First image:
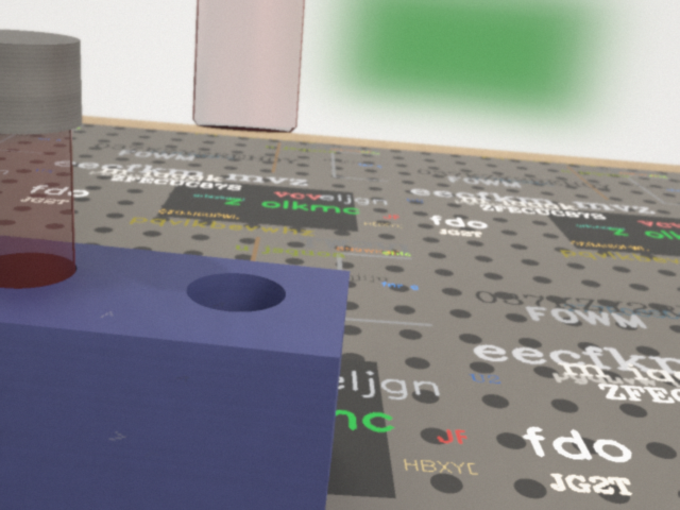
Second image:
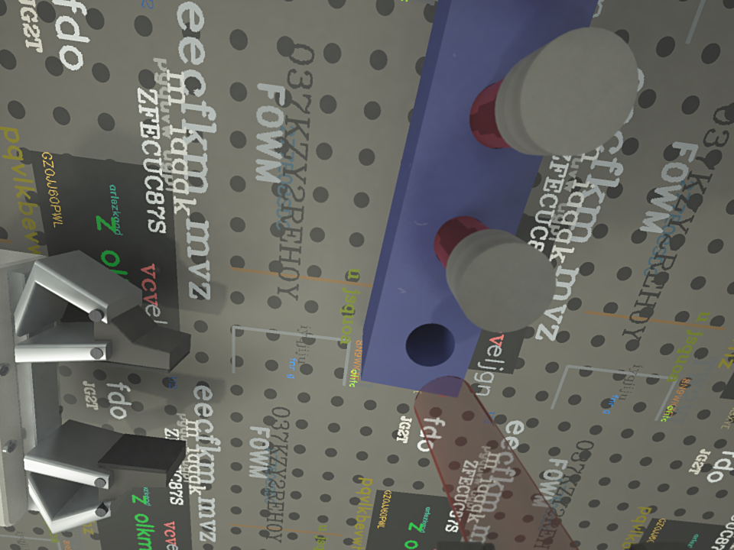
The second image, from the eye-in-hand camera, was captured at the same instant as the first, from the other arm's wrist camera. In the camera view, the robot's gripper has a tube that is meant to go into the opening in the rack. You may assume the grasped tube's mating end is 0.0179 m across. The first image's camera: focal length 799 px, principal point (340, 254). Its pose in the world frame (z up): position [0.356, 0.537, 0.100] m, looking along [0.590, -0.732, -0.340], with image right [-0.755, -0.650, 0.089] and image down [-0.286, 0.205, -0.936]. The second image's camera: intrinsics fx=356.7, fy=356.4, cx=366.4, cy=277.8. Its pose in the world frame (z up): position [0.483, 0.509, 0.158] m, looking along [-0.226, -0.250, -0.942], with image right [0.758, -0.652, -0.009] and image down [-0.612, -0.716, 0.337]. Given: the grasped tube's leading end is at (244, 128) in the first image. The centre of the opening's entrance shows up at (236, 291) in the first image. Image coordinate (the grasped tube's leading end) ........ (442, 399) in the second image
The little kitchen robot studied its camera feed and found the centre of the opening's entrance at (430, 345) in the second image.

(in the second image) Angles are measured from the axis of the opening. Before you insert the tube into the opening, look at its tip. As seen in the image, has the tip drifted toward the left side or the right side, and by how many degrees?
The left side, 8.1 degrees
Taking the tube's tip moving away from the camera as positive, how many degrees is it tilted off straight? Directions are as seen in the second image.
-3.2°
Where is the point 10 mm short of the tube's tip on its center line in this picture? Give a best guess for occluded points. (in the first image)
(247, 68)
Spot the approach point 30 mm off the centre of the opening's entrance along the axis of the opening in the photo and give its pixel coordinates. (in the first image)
(244, 131)
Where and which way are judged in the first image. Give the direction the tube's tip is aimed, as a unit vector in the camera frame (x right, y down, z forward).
[-0.07, 0.98, 0.20]
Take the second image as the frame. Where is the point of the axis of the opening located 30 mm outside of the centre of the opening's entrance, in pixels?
(446, 398)
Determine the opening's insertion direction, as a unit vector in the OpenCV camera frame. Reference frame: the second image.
[0.01, -0.34, 0.94]
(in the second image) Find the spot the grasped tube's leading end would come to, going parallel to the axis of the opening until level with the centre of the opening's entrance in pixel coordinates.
(427, 345)
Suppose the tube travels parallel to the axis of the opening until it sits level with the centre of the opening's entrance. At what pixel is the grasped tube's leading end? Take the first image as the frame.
(236, 294)
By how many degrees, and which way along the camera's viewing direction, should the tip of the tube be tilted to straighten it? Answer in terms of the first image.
8.7° away from the camera
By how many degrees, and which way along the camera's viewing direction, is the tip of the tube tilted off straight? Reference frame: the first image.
8.7° toward the camera
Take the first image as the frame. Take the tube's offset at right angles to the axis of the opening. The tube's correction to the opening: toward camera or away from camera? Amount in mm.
Away from camera, 1.2 mm.
